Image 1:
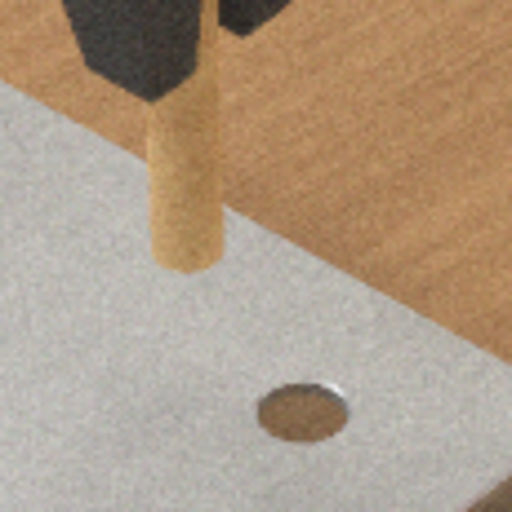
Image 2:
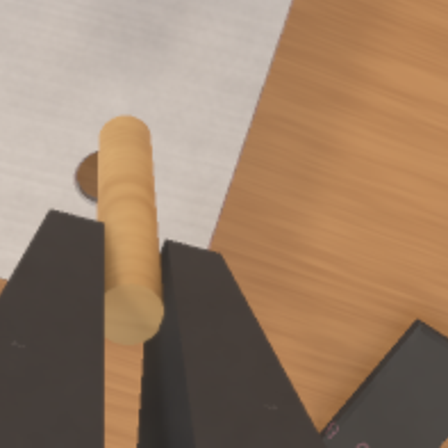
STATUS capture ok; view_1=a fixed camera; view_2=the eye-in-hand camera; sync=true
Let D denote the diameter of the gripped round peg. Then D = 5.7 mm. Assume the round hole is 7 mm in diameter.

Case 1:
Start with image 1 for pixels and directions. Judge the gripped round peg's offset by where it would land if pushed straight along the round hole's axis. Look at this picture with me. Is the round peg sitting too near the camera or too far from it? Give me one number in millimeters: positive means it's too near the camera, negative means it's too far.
-6.7 mm
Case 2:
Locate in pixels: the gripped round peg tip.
(187, 249)
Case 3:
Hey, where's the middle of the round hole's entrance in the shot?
(302, 410)
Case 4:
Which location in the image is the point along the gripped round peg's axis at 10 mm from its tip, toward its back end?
(184, 150)
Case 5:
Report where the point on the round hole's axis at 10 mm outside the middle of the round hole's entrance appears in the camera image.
(301, 314)
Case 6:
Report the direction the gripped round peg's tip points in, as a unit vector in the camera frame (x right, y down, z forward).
[0.09, 0.78, 0.63]
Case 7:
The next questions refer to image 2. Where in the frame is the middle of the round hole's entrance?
(105, 179)
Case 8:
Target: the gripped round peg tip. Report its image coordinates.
(124, 139)
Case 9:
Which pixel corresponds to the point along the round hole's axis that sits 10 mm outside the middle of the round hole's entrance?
(105, 223)
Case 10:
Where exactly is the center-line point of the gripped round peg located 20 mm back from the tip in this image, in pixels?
(127, 240)
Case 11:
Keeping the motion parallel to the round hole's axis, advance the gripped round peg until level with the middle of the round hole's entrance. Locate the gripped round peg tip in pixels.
(123, 96)
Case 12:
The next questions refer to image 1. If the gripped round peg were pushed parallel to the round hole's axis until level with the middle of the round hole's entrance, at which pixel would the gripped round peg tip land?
(191, 354)
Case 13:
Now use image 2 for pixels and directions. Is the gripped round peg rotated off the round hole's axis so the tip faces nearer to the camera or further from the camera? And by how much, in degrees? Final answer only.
0 degrees
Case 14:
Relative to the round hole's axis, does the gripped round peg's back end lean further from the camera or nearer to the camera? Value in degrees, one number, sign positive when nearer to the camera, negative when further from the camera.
0
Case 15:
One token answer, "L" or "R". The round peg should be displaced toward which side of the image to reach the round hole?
L
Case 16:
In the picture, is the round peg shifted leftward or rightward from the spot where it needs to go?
It's shifted rightward.
